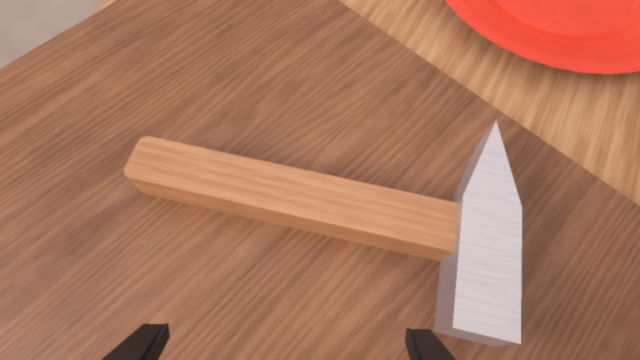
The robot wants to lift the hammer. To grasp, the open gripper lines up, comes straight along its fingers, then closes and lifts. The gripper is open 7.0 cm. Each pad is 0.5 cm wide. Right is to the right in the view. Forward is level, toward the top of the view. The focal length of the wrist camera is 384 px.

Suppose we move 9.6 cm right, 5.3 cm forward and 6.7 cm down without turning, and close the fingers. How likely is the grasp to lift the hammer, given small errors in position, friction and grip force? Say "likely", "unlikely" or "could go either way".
could go either way

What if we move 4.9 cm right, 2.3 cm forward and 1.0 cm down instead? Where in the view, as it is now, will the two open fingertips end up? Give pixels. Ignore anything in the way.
[331, 260] and [531, 264]

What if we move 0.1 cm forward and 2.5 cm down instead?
[193, 331] and [390, 335]

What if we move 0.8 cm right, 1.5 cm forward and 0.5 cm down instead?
[208, 282] and [423, 286]
